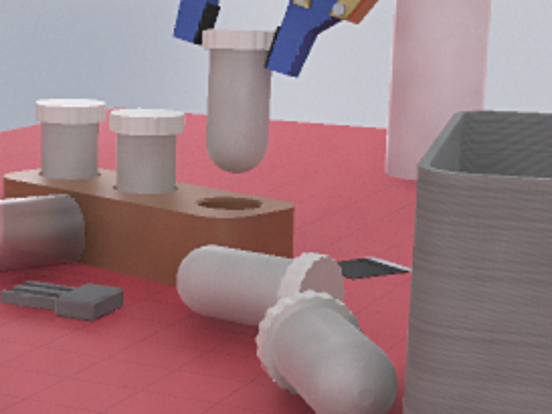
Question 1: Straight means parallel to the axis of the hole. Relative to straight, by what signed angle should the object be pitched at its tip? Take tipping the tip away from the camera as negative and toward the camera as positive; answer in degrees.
-5°
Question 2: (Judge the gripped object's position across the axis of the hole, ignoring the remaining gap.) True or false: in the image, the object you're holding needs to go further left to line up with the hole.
True
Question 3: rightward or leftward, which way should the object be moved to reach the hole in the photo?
leftward
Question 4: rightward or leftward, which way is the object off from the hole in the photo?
rightward
